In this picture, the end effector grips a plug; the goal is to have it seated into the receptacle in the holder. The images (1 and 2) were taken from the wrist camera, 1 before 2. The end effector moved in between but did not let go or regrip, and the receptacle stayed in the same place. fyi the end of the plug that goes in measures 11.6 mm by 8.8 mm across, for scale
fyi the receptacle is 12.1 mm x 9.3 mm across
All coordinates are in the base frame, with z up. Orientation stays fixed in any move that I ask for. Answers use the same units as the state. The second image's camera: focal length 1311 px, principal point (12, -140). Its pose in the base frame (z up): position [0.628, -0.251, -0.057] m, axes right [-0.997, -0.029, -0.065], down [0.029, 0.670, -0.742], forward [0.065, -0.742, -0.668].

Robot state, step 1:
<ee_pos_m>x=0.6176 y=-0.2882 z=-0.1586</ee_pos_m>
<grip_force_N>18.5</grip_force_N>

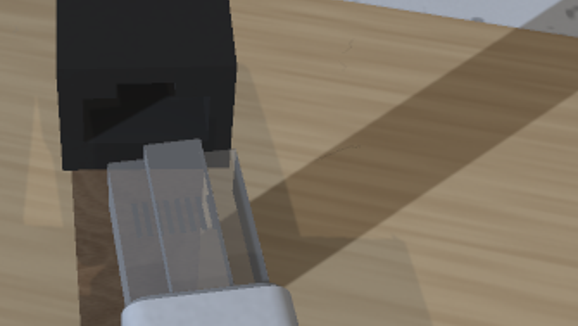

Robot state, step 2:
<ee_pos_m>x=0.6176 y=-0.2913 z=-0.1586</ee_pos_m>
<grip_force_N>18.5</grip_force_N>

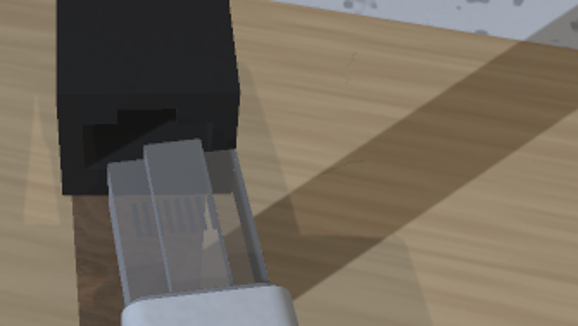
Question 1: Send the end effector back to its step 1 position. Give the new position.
x=0.6176 y=-0.2882 z=-0.1586
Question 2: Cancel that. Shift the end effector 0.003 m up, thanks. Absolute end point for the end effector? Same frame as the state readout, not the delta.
x=0.6176 y=-0.2913 z=-0.1556
